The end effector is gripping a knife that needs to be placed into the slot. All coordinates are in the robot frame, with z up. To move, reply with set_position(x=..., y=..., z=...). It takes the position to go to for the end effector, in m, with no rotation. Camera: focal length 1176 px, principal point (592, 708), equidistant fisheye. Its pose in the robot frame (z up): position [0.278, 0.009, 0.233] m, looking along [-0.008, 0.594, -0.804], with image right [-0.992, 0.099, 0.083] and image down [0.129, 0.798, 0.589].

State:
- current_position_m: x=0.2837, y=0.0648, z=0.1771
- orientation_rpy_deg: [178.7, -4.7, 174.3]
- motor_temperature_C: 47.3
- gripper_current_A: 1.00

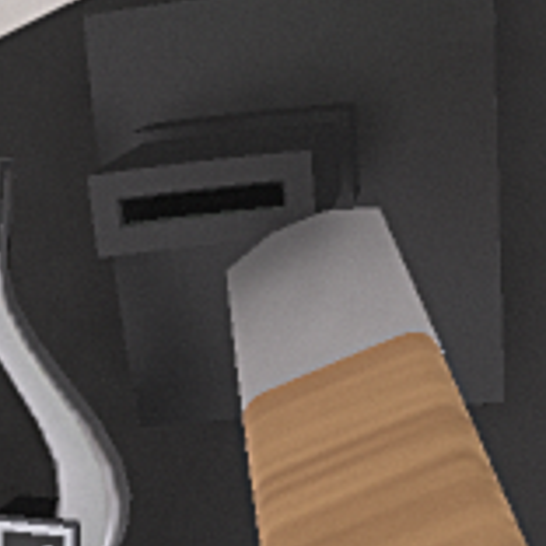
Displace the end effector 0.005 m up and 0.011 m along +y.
set_position(x=0.2837, y=0.0758, z=0.1821)
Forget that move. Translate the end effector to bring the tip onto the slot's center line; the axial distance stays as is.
set_position(x=0.2980, y=0.0588, z=0.1771)
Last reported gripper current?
1.00 A
